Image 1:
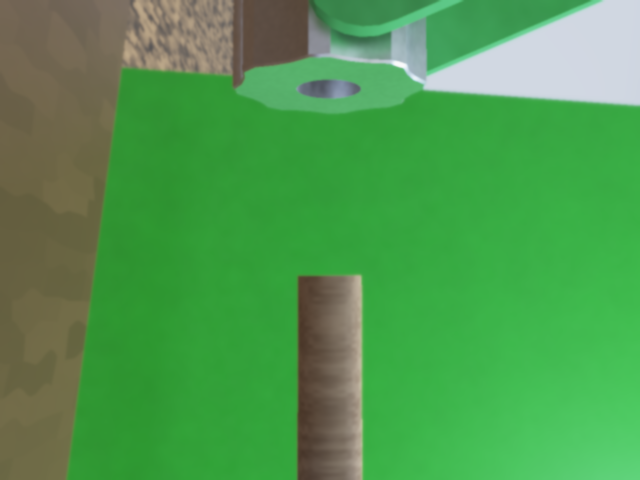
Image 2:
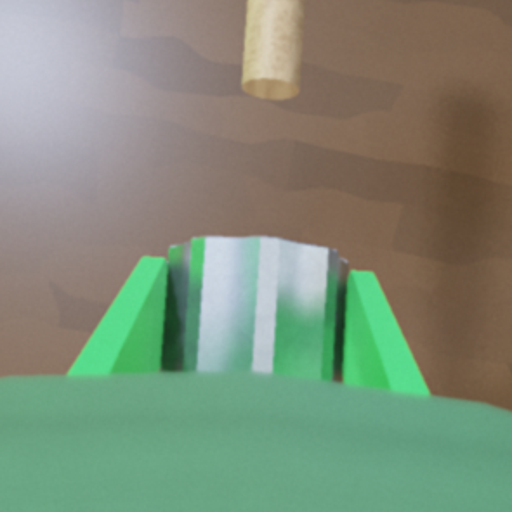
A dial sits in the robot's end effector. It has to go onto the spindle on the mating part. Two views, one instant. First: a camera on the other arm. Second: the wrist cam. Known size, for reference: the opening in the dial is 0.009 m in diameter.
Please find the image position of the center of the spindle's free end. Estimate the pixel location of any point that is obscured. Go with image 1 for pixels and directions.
[329, 275]
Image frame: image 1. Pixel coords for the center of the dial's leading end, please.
[328, 89]
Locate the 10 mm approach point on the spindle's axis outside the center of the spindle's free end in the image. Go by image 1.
[329, 202]
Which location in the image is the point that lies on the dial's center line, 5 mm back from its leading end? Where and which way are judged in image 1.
[328, 54]
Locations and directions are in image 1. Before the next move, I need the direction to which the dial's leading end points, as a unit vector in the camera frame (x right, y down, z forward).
[0.00, 1.00, -0.05]
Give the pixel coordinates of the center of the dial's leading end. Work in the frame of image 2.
[259, 255]
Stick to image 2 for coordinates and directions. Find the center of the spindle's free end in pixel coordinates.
[270, 89]
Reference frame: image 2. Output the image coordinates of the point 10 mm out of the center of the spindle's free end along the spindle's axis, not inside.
[266, 152]
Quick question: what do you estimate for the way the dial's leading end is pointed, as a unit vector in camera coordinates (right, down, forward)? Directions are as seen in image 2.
[0.05, -0.99, 0.13]
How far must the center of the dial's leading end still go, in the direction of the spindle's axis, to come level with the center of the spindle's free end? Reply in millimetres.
26 mm
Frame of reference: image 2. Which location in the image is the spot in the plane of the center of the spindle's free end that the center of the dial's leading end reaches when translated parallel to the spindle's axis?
[270, 89]
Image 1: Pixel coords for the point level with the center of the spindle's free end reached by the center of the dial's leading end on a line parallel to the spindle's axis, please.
[329, 275]
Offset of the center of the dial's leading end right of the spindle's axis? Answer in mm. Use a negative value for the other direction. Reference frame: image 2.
0
